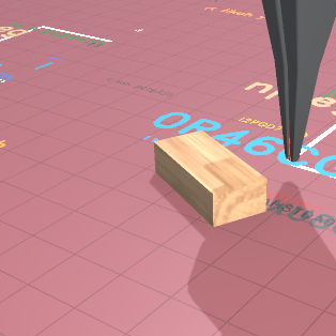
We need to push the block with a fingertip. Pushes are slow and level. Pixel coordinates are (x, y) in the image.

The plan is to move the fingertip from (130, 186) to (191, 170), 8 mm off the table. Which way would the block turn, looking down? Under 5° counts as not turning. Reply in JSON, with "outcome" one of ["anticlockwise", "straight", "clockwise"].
{"outcome": "clockwise"}
